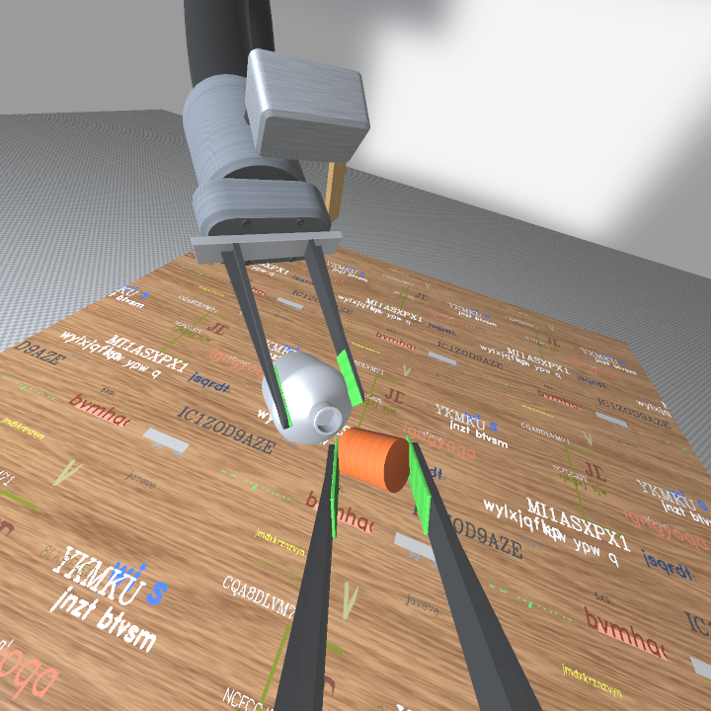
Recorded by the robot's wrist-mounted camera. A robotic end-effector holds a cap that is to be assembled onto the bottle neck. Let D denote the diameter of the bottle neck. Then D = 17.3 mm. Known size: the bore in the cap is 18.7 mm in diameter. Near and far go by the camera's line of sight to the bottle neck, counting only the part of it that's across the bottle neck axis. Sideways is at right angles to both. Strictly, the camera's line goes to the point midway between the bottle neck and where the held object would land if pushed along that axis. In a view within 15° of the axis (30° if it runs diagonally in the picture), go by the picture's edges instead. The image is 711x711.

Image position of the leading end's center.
(350,450)

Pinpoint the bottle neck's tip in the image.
(328,421)

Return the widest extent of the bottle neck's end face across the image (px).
31 px

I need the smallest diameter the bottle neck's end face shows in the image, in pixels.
26 px

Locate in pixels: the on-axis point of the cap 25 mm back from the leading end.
(394,463)

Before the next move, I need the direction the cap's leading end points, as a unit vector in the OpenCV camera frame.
[-0.75, 0.00, 0.66]

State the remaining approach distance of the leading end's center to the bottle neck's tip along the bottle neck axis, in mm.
31.1 mm

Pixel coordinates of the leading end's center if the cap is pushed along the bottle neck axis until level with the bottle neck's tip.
(328,424)

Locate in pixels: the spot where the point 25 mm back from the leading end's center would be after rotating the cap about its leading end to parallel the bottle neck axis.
(376,479)

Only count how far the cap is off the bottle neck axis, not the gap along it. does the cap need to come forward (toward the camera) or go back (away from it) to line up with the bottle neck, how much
forward, 1.7 mm

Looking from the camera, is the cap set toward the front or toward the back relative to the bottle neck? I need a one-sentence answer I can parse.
It is set toward the back.
